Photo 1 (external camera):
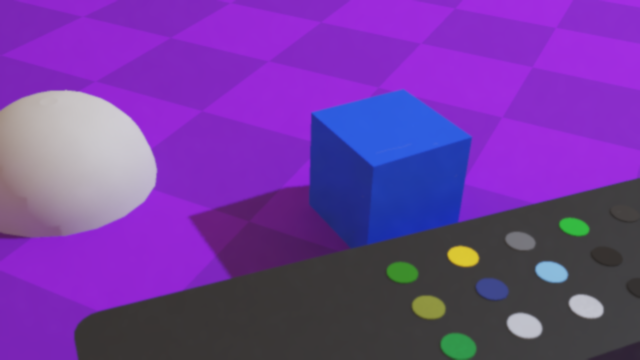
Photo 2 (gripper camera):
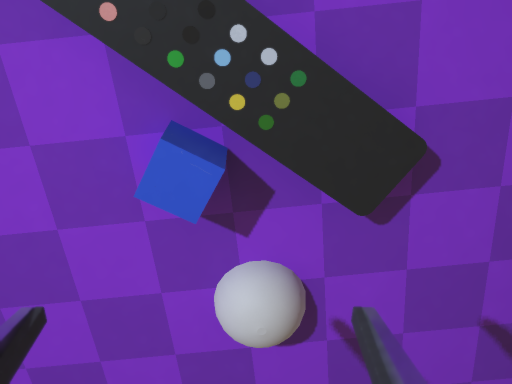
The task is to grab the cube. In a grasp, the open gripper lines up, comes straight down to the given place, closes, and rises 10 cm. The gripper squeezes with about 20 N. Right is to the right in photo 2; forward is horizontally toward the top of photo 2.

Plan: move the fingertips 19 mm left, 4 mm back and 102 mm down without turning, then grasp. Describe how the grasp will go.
It's held firmly, and lifts cleanly.
